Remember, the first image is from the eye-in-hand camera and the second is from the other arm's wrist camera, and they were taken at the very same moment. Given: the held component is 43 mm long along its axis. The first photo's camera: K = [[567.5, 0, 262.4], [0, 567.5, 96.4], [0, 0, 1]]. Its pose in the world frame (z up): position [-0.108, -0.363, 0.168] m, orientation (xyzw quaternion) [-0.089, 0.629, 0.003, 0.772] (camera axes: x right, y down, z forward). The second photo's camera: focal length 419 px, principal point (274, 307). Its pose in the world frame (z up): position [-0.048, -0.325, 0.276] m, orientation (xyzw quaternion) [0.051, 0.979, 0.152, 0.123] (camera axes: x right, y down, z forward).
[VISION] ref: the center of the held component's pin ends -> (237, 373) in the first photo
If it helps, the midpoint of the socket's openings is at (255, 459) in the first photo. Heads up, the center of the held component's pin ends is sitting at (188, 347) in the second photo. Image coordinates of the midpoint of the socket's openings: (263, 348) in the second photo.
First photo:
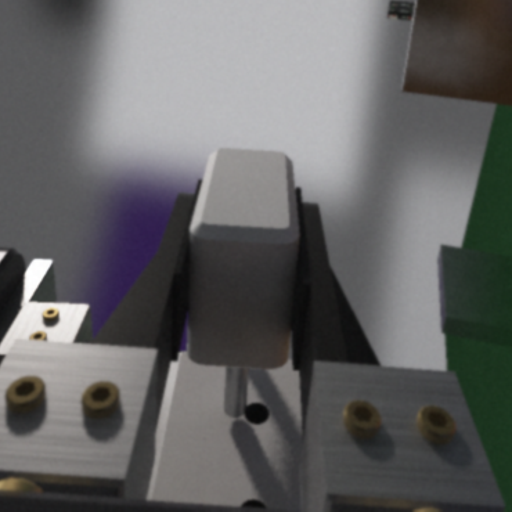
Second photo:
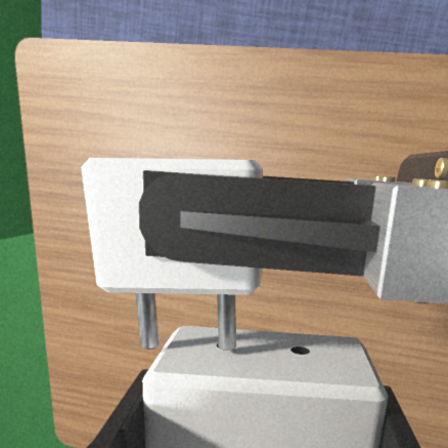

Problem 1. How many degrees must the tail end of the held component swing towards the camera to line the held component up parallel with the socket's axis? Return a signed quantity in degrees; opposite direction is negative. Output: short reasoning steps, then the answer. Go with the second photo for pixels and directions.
If it were straight, the held component would be seen about 66° from end-on
It's seen about 66° from end-on
Its tail end leans 66 - 66 = 0°
Answer: 0

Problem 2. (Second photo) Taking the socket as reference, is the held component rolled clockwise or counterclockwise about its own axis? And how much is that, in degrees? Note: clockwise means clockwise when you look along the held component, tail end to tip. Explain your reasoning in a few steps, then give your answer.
Across its tip, its midline runs from (141, 346) to (236, 348)
Matched to the socket, that would run from (141, 346) to (236, 348)
So it's rolled about 0°
Answer: 0°

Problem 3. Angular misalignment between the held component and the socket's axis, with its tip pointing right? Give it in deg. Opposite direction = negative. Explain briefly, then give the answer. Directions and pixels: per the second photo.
Tip at (188, 347)
30 mm back along its center line: (181, 223)
If it were straight, that would be at (189, 223)
The difference has a component of 7.8 px left
At about 4.58 px/mm, that's 7.8 / 4.58 = 1.7 mm
Its tail end leans asin(1.7 / 30) = 3° that way, so its tip points right
Answer: 3

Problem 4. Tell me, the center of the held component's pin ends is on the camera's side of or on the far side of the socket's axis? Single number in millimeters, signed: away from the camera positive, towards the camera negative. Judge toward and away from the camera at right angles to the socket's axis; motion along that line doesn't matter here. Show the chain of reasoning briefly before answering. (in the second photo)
The second photo: tip at (188, 347), socket at (263, 348)
The first photo: tip at (237, 373), socket at (255, 459)
Let g be the gap along the axis, d the offset away from the second photo's camera, and s the offset to the right in the second photo
s ≈ -18.5 mm
In the second photo it looks -0.9 mm out along the axis: 0.91 g + 0.4 d + 0.04 s = -0.9
In the first photo it looks -5.5 mm across the axis (right is positive): 0.98 d + 0.17 s = -5.5
Solving: g = 0.9 mm, d = -2.4 mm
Answer: -2.4

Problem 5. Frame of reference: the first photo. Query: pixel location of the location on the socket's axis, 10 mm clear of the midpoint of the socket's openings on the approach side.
(259, 417)

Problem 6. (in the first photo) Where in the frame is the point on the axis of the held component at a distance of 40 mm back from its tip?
(247, 199)

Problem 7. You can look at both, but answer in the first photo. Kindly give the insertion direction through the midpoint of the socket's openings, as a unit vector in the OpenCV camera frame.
[-0.08, 0.94, 0.34]

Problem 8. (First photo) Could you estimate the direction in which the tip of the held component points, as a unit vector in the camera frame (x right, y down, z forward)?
[-0.06, 0.96, 0.29]

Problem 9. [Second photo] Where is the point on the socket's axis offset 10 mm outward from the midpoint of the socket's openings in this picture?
(265, 311)

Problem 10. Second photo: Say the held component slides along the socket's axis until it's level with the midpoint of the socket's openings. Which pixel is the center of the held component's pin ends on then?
(188, 350)

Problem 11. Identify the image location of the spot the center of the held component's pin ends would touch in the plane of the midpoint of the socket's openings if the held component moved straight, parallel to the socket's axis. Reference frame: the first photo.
(237, 375)

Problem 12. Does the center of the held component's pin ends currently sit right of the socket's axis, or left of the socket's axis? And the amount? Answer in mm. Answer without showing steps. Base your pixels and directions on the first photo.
Left, 4.9 mm

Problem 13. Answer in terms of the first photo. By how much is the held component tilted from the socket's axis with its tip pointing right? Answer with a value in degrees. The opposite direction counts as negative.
1
